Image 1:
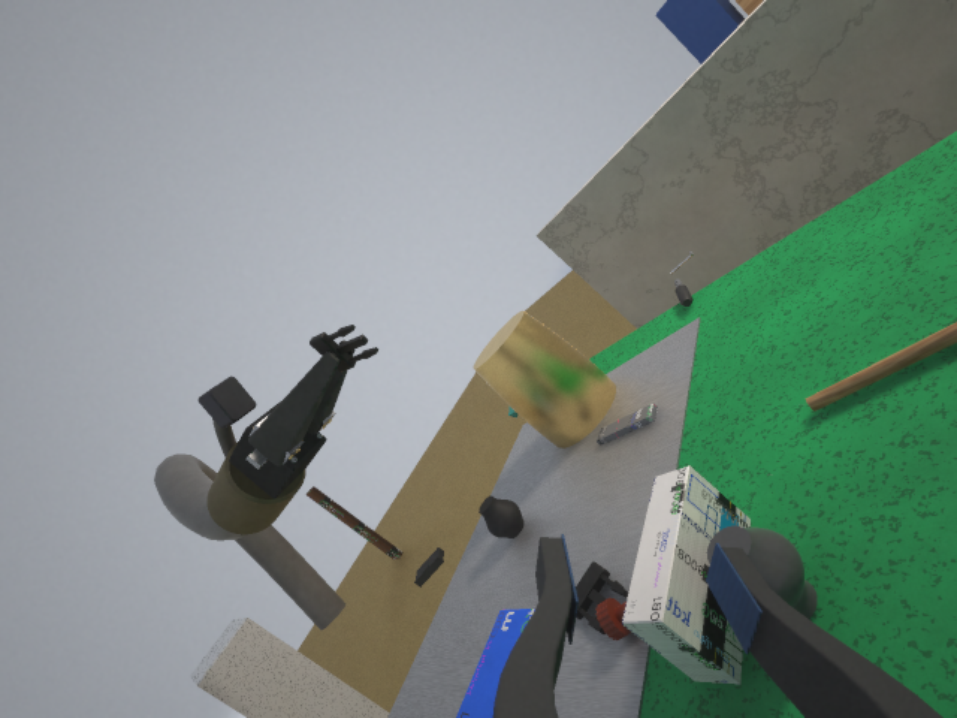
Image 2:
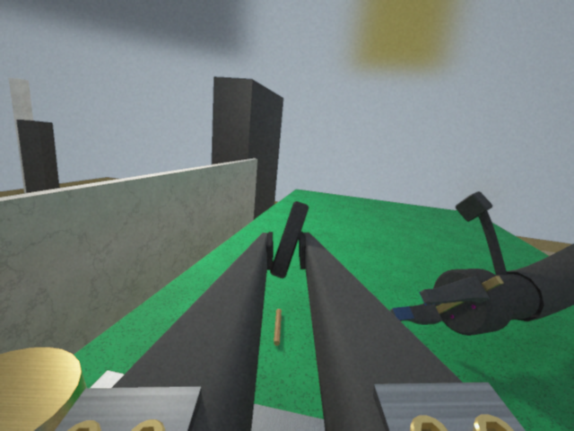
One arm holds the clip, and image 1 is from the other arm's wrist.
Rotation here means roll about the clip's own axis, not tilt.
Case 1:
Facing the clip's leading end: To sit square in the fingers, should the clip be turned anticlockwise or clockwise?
clockwise

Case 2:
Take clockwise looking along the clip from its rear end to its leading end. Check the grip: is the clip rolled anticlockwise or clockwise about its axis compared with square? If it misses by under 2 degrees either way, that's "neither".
clockwise
